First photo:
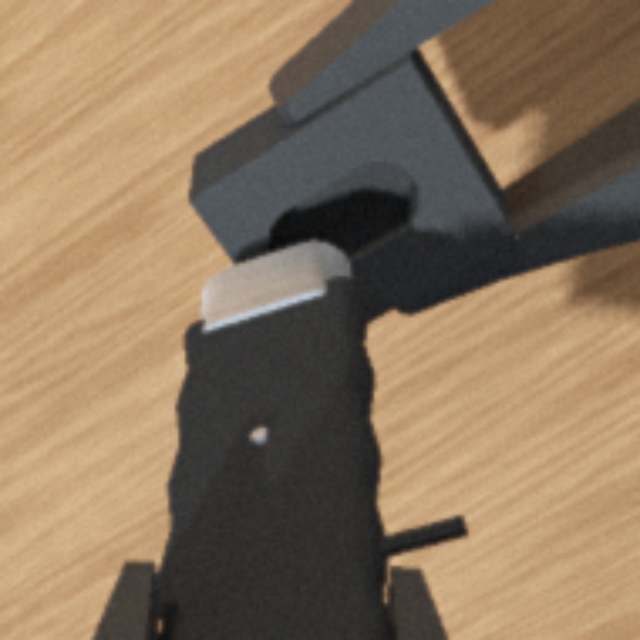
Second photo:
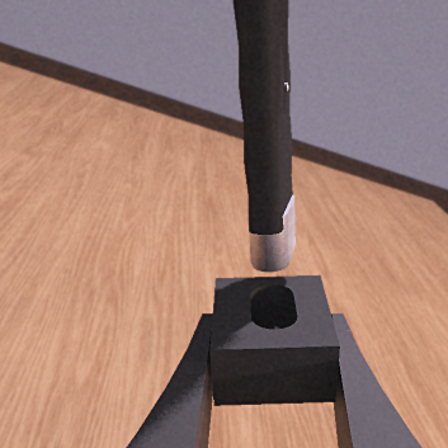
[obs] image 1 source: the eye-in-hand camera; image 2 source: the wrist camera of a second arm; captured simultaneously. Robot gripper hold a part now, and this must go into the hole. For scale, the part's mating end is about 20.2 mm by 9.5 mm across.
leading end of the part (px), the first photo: (276, 284)
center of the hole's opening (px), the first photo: (343, 222)
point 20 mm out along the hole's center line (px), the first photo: (348, 290)
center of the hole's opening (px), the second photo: (273, 305)
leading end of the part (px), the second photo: (274, 255)
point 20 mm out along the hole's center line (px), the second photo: (272, 230)
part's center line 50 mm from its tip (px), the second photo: (264, 39)
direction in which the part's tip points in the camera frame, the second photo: [0.06, 0.87, 0.48]
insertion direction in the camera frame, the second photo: [0.02, 0.86, 0.51]
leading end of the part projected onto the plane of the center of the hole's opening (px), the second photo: (274, 286)
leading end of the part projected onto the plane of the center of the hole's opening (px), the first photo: (277, 255)
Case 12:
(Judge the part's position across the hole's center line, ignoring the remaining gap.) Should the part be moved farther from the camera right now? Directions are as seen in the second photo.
No
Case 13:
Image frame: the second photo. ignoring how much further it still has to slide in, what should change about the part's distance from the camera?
make it closer
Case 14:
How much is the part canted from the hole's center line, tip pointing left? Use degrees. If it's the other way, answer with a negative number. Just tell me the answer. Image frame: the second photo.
-2
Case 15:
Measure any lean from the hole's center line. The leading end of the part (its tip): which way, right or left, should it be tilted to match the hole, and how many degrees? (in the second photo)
Left, 2°
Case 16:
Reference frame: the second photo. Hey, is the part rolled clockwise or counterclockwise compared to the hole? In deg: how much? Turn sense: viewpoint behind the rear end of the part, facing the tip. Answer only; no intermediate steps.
clockwise, 13 degrees
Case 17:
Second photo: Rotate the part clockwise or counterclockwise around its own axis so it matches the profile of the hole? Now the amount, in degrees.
counterclockwise, 13 degrees
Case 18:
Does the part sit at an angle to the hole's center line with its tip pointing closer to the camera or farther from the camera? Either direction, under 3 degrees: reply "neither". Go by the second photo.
neither
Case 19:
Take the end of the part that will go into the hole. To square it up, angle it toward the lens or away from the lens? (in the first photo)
Away from the lens
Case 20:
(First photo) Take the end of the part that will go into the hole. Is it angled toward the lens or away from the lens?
Toward the lens
